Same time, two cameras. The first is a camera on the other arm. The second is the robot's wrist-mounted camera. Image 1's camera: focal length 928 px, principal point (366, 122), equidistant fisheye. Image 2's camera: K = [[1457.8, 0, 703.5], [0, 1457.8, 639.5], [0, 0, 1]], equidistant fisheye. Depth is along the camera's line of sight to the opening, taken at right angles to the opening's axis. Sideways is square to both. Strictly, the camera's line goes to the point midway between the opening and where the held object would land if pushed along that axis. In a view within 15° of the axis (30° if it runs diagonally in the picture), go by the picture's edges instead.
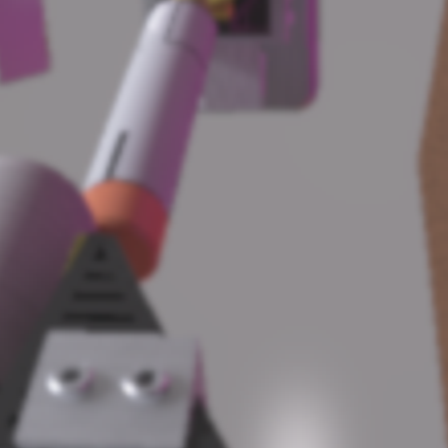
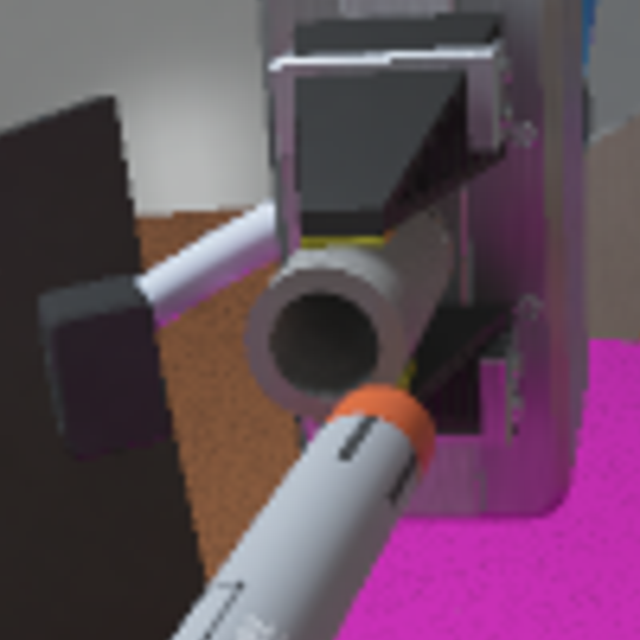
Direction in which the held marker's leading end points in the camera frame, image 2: [0.09, -0.54, 0.83]
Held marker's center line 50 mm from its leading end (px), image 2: (273, 612)
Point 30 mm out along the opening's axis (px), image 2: (272, 426)
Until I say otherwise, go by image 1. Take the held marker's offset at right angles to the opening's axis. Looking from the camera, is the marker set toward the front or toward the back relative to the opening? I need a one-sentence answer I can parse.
It is set toward the back.
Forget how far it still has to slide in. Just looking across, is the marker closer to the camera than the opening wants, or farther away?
farther away
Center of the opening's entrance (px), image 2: (324, 346)
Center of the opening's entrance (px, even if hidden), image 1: (23, 219)
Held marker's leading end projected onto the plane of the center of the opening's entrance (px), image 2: (386, 430)
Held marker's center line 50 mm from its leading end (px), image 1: (162, 90)
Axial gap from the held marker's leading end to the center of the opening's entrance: 1 mm
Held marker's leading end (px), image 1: (111, 256)
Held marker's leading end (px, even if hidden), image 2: (385, 434)
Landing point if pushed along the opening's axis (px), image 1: (110, 261)
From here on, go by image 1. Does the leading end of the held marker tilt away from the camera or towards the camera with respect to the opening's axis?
Away
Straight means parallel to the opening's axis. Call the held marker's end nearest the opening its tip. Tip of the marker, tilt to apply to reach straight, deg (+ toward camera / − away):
5.8°
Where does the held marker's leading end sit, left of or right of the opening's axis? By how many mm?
Right, 16 mm
